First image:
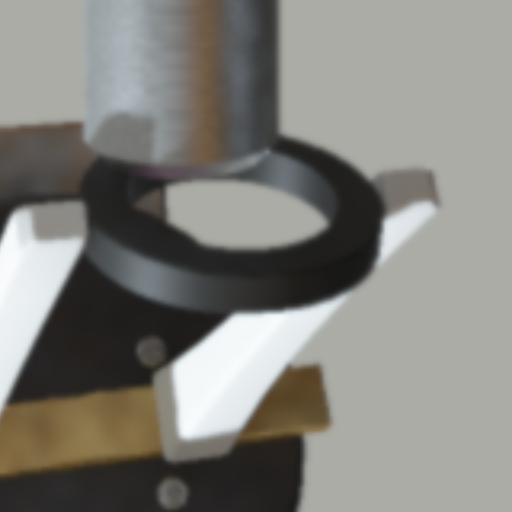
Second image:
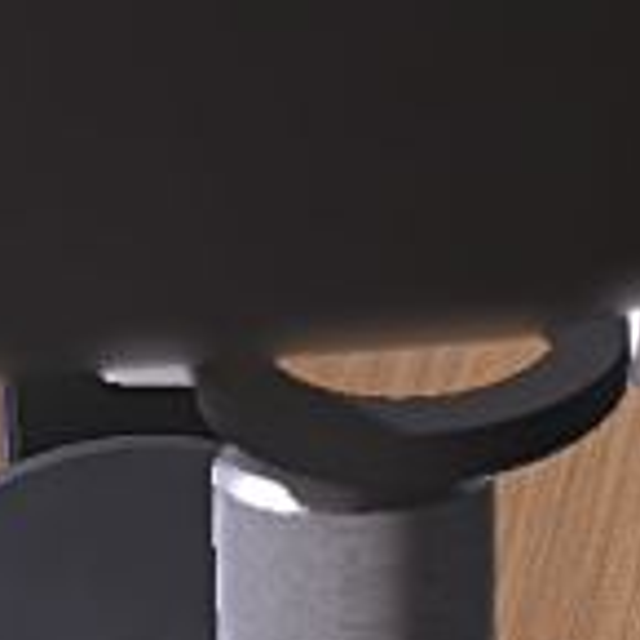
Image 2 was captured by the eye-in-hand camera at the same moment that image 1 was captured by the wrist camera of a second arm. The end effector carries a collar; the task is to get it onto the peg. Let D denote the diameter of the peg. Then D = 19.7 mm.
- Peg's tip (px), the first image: [183, 154]
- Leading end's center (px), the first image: [232, 193]
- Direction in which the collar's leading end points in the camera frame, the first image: [0.09, -0.94, -0.33]
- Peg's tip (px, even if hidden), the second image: [355, 436]
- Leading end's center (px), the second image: [414, 375]
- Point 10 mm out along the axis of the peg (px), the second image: [353, 297]
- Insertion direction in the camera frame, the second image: [-0.02, 0.95, 0.31]
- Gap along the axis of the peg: 3.1 mm
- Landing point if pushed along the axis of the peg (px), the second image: [414, 416]
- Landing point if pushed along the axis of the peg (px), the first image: [232, 164]

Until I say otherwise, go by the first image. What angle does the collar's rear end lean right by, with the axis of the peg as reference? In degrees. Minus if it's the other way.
-4.7

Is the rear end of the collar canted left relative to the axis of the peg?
Yes

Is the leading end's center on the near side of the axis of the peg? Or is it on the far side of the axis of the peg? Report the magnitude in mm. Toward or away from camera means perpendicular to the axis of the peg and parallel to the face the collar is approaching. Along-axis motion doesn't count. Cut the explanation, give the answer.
Near side, 3.2 mm

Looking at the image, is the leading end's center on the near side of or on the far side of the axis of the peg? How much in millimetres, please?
Near side, 3.2 mm

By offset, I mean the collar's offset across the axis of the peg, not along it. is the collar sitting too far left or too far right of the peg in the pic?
too far right

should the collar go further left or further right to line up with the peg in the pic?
further left

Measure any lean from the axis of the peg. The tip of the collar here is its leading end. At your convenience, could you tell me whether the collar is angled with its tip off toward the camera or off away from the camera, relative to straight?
Toward

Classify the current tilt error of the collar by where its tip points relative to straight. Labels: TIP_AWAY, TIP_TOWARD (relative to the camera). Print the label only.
TIP_TOWARD
